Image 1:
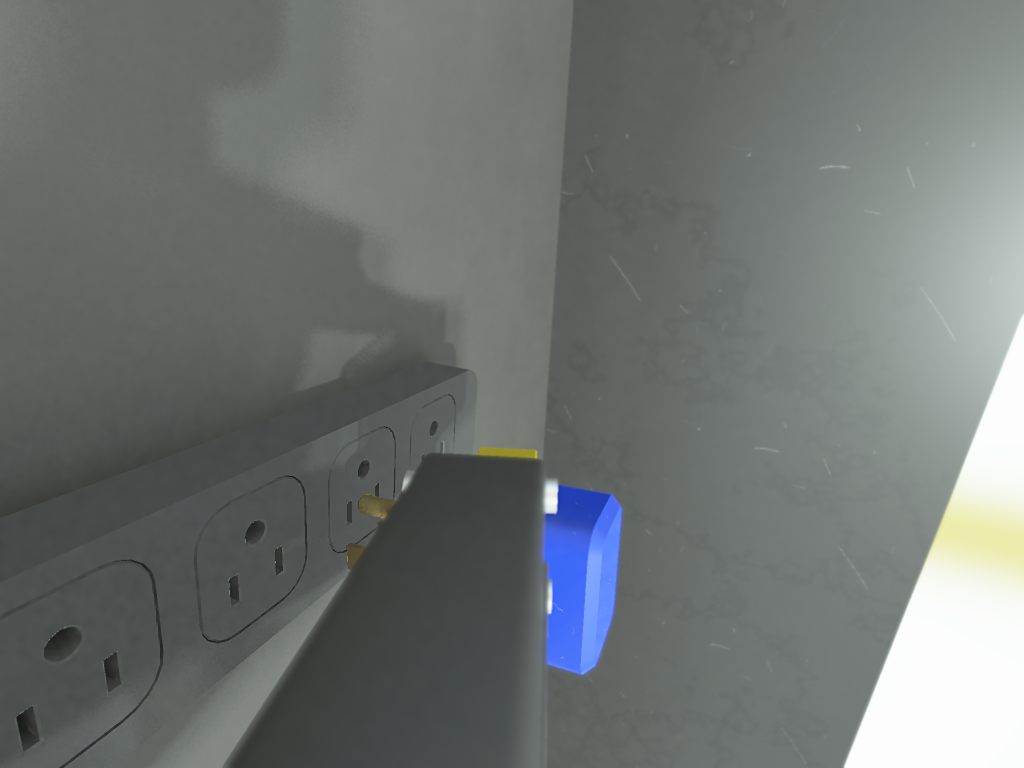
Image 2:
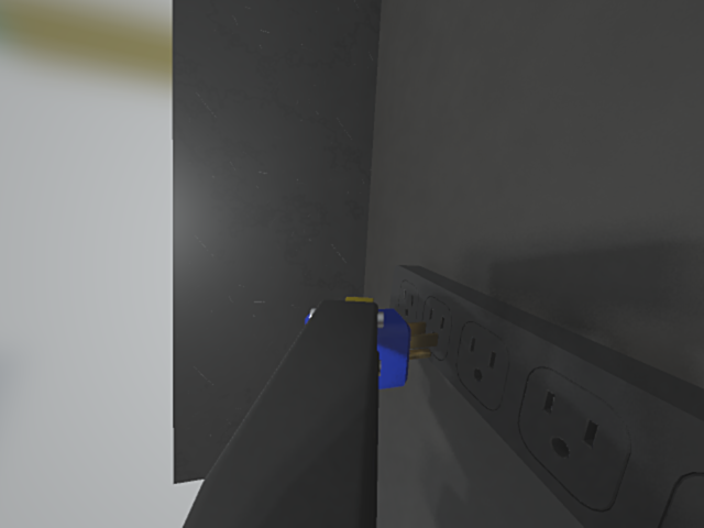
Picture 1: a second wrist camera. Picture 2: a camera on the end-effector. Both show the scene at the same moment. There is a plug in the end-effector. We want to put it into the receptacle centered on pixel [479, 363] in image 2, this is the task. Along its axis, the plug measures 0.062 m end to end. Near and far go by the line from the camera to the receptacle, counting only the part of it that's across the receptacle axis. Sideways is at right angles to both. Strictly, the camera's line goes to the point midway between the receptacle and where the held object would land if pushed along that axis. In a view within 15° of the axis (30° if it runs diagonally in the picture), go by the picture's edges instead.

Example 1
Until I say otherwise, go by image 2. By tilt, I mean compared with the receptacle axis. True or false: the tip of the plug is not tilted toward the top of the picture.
False
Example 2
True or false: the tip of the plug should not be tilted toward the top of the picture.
True
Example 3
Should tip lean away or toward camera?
away
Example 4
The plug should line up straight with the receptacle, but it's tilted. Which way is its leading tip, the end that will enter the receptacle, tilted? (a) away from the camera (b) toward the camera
b
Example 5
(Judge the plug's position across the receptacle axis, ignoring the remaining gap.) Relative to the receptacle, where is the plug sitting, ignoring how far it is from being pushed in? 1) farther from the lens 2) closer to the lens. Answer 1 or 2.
1
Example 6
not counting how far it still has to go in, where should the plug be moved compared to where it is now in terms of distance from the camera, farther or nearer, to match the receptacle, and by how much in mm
nearer, 18.8 mm
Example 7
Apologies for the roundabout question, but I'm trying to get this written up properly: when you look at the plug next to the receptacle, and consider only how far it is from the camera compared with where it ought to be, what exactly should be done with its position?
Move it closer to the camera
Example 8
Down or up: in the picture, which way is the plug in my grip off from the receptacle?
up
